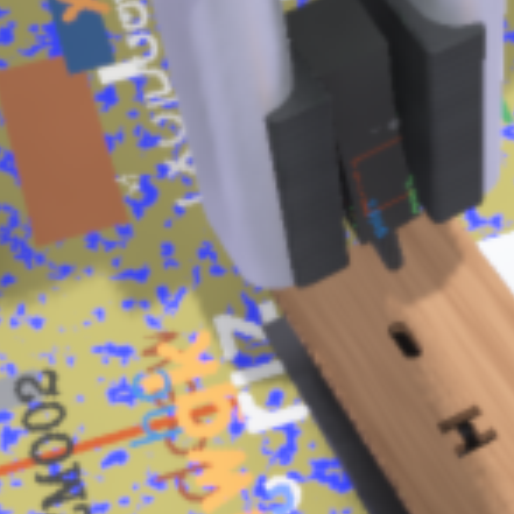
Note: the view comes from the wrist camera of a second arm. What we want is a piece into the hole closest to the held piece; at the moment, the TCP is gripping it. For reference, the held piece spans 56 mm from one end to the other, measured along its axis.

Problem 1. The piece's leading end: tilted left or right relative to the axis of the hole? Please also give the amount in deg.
right, 4°
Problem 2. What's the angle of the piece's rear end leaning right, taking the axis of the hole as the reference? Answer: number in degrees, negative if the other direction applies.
-4
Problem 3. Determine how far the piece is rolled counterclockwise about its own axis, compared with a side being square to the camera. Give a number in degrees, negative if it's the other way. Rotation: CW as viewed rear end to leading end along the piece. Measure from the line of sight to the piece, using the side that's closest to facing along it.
15
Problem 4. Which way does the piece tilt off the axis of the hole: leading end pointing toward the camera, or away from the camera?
away
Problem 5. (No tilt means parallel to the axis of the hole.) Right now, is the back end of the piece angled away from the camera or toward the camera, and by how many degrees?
Toward the camera, 8 degrees
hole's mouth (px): [405, 340]
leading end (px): [387, 251]
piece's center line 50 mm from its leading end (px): [338, 60]
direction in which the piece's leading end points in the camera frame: [0.11, 0.47, 0.88]
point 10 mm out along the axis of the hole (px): [401, 306]
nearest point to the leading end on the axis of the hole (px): [395, 247]
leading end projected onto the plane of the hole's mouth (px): [398, 343]
